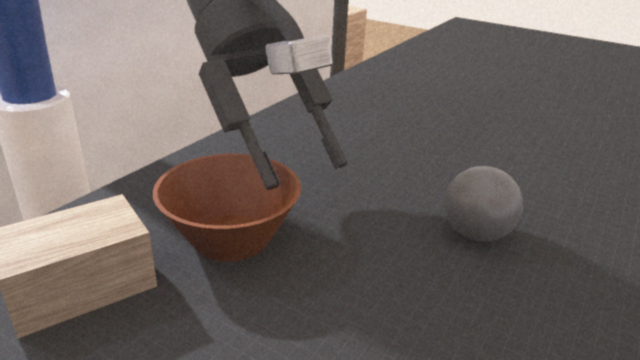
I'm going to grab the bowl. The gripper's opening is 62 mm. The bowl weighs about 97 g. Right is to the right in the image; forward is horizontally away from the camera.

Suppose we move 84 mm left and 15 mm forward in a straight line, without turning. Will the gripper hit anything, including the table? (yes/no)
yes
